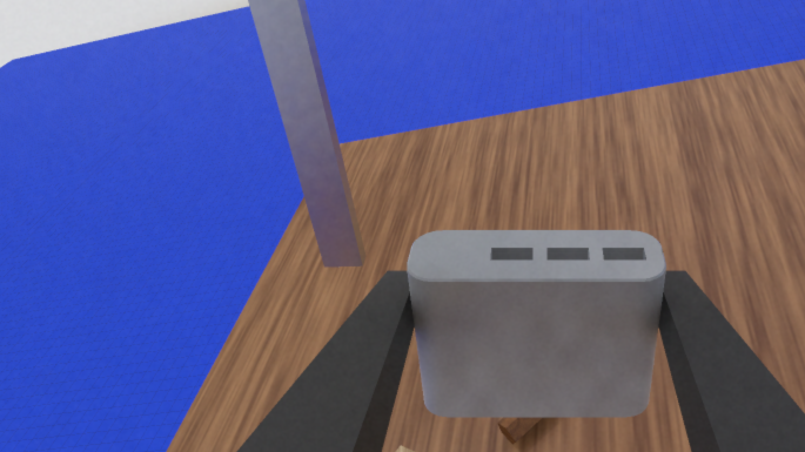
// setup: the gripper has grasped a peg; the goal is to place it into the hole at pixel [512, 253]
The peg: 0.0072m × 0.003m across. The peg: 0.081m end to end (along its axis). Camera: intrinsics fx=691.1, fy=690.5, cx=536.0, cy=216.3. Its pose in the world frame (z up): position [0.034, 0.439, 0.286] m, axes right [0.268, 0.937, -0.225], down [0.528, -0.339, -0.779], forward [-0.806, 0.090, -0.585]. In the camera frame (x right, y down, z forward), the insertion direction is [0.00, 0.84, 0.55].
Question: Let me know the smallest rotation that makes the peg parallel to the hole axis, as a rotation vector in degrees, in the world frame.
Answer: [-3, -1, 0]
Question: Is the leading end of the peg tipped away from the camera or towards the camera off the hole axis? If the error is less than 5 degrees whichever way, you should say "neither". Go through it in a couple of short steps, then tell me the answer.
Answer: If it were straight, the peg would be seen about 55° from end-on
It's seen about 54° from end-on
Its back end leans 55 - 54 = 1° towards the camera, so its leading end points away from the camera
So: neither
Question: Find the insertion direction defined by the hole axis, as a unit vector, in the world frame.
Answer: [0.00, -0.23, -0.97]
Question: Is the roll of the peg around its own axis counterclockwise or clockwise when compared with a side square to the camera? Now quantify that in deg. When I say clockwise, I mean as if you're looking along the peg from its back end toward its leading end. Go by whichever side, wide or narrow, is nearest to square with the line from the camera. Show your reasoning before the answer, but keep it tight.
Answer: Across its leading end, its midline runs from [326, 262] to [364, 261]
Square to the camera, that would run from [326, 266] to [364, 256]
So it's rolled about 22° clockwise
So: Clockwise, 22 degrees
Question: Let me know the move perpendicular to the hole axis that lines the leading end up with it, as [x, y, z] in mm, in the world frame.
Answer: [4.2, 30.3, -7.3]
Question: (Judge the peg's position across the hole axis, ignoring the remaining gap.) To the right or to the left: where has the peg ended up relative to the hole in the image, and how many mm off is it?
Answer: To the left, 31.4 mm
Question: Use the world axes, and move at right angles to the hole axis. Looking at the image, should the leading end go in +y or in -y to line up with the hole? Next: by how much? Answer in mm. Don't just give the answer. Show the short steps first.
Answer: Move right ≈ 31.4 mm, along [0.08, 0.97, -0.23]
Move away from the camera ≈ -1.6 mm, along [-1.00, 0.08, -0.02]
y: 31.4 × 0.97 + -1.6 × 0.08 = 30.3 mm
So: +y, 30.3 mm
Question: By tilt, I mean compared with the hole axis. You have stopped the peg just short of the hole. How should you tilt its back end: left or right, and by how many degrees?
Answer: Right, 3°
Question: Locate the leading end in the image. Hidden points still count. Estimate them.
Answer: [345, 261]
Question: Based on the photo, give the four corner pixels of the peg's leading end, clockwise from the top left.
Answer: [328, 257], [366, 256], [362, 266], [324, 267]
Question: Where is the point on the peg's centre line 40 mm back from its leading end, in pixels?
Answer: [292, 60]
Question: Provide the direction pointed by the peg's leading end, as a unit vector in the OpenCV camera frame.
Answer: [0.04, 0.82, 0.58]
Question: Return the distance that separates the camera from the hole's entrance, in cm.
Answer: 13.4 cm
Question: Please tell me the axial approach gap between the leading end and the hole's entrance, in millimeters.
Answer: 1.3 mm
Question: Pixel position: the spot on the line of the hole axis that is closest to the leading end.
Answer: [511, 248]
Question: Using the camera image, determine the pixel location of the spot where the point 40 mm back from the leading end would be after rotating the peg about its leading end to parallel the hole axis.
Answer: [306, 56]
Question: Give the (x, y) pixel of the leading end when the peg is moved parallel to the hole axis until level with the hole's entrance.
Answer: [346, 267]
